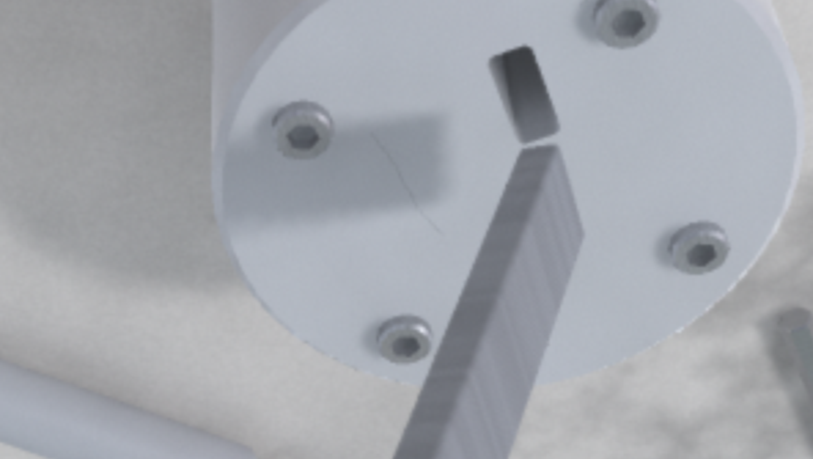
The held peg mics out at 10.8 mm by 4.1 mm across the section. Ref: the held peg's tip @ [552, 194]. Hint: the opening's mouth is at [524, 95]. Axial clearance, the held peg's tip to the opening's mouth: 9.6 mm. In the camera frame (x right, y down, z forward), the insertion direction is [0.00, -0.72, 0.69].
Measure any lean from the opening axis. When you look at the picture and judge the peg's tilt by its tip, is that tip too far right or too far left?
The tip is too far right.

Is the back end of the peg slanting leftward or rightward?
It slants leftward.

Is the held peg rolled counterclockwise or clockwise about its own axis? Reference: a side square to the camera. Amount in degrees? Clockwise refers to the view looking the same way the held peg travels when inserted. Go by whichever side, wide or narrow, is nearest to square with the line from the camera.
32 degrees counterclockwise

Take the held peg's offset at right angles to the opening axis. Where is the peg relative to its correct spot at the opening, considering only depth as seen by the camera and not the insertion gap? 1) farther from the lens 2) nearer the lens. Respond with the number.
1

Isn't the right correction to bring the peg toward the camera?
Yes

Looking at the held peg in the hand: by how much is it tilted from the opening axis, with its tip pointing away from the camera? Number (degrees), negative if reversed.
+10

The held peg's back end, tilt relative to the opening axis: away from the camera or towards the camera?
Towards
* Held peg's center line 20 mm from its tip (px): [508, 312]
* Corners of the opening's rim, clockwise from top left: [485, 58], [530, 42], [562, 131], [519, 146]
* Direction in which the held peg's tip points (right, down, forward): [0.33, -0.62, 0.72]
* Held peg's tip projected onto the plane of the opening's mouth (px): [540, 134]
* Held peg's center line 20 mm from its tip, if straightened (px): [580, 335]
